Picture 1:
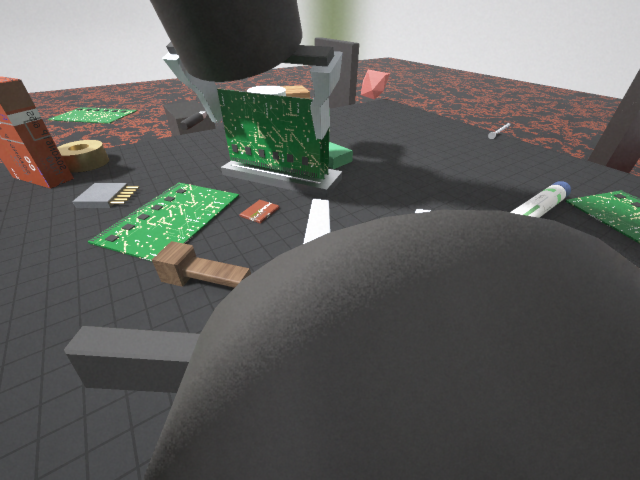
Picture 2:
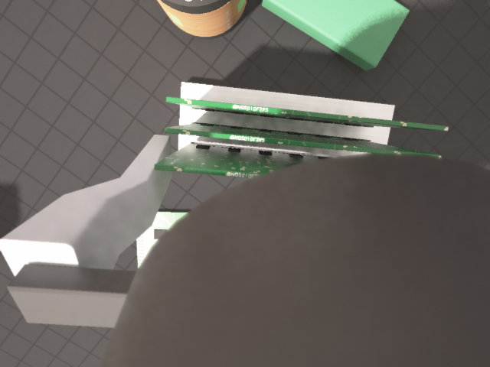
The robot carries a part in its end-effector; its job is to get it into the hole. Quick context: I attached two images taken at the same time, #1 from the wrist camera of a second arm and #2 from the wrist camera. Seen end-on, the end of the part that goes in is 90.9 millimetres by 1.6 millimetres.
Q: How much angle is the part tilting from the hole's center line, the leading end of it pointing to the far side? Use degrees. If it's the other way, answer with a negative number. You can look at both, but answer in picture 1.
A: 0
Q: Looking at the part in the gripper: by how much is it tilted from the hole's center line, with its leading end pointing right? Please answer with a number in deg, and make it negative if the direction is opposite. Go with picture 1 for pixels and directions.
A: 0
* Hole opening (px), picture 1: (273, 173)
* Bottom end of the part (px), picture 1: (273, 168)
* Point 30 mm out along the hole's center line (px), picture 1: (270, 140)
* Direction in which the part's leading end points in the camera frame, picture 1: [0.00, 0.79, 0.62]
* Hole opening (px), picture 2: (279, 152)
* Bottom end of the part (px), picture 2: (281, 153)
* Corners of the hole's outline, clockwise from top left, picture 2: (194, 142), (362, 158), (362, 162), (194, 146)
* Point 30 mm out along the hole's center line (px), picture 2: (289, 161)
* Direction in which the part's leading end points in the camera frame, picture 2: [-0.04, -0.22, 0.97]
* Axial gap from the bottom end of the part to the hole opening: 4.9 mm
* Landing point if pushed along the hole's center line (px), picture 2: (280, 152)
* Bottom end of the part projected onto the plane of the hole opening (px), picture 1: (273, 173)
